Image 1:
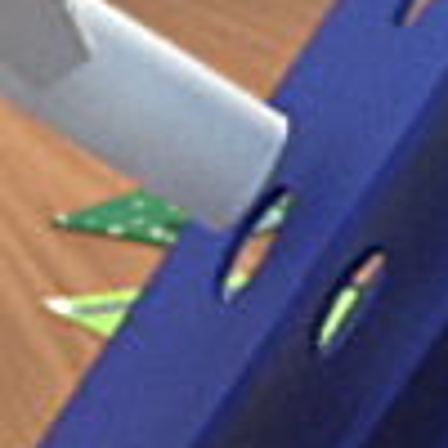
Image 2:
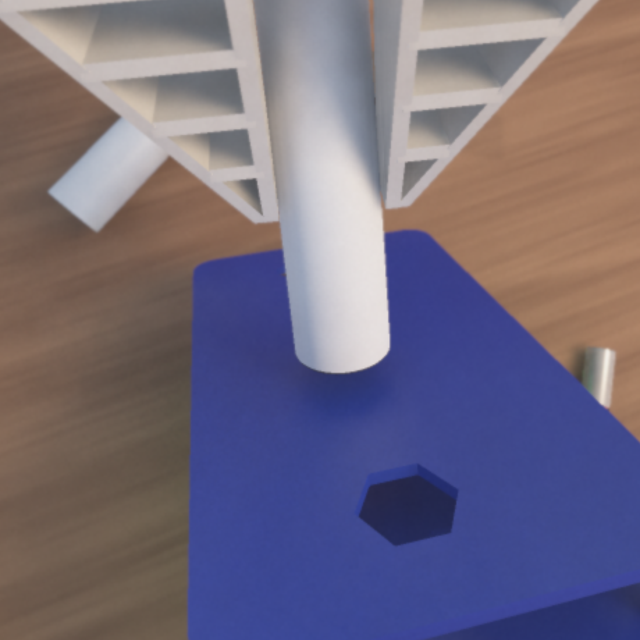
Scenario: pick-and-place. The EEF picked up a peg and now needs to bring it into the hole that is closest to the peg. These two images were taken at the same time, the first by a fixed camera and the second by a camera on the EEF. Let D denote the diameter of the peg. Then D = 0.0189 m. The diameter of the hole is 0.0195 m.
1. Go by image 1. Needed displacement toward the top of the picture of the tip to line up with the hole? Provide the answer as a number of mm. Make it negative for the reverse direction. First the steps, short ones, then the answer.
Tip at (248, 175), hole at (249, 242)
Gap along the axis ≈ 5.9 mm
Pushed straight in, it lands at (282, 196)
Its miss has a component of 56.5 px toward the top of the picture
Scale that way ≈ 7.02 px/mm
Offset = 56.5 / 7.02 = 8.0 mm
So: -8.0
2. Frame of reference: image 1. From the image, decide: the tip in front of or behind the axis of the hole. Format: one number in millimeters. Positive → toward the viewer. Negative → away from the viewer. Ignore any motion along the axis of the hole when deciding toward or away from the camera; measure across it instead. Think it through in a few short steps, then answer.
Image 1: tip at (248, 175), hole at (249, 242)
Image 2: tip at (342, 345), hole at (342, 348)
Let g be the gap along the axis, d the offset away from image 1's camera, and s the offset downward in image 1
s ≈ -8.0 mm
In image 1 it looks 5.1 mm out along the axis: 0.97 g + 0.26 d = 5.1
In image 2 it looks 0.1 mm across the axis (right is positive): 0.95 d - 0.3 s = 0.1
Solving: g = 5.9 mm, d = -2.4 mm
So: 2.4
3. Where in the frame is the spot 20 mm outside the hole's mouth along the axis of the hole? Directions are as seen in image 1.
(132, 169)
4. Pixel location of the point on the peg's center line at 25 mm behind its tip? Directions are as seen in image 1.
(100, 81)
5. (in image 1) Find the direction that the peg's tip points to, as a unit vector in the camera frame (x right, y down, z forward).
[0.83, 0.52, 0.21]
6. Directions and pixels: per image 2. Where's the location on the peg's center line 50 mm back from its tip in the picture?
(319, 94)
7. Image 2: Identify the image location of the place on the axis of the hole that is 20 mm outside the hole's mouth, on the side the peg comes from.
(334, 263)
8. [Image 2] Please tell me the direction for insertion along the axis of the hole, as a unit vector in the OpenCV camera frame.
[0.09, 0.94, 0.33]
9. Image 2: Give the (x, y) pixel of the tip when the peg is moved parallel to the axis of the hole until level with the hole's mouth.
(344, 370)
